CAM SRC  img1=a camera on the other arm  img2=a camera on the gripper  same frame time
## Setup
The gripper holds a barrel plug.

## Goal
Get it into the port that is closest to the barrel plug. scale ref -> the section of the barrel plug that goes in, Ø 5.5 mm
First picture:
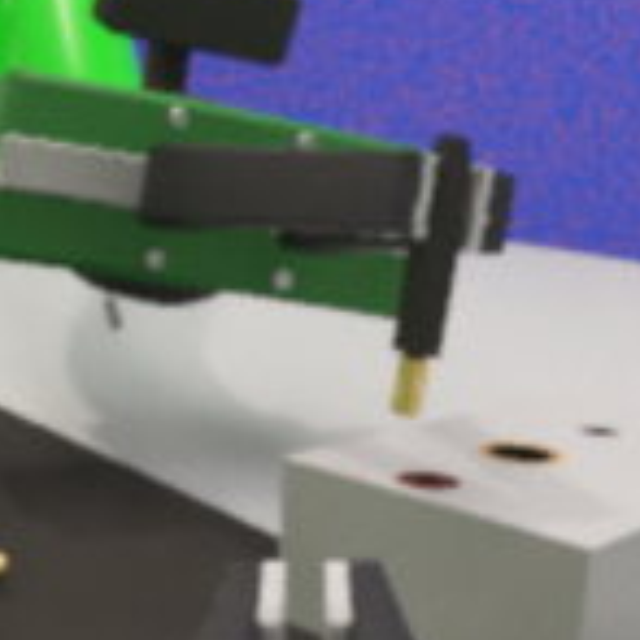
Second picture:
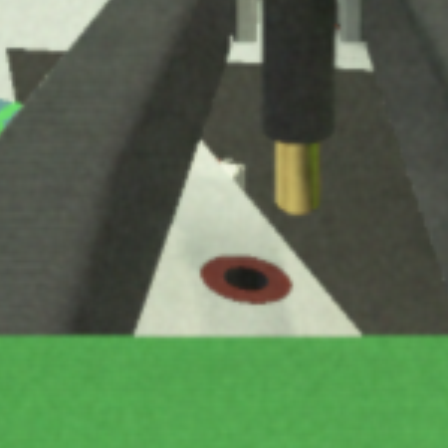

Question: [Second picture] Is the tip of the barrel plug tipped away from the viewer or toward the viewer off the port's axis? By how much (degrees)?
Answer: Away, 6 degrees
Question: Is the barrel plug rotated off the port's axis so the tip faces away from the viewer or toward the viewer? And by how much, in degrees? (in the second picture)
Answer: Away, 6 degrees
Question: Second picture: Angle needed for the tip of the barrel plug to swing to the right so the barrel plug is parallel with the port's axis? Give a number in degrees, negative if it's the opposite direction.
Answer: -9
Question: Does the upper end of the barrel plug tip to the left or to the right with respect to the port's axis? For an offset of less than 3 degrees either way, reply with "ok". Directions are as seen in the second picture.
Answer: Left
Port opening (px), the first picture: (427, 480)
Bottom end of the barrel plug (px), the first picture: (404, 416)
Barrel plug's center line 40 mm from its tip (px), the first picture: (444, 192)
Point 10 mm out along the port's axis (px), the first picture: (432, 426)
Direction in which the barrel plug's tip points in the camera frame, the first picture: [-0.17, 0.96, 0.23]
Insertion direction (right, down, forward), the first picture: [-0.04, 0.93, 0.37]
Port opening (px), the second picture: (246, 278)
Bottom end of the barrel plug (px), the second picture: (298, 206)
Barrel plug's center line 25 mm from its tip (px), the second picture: (298, 21)
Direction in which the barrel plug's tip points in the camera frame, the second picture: [0.00, 0.95, 0.31]
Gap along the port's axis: 12 mm
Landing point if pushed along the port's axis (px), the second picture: (283, 291)
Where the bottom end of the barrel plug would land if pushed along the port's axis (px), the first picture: (399, 479)
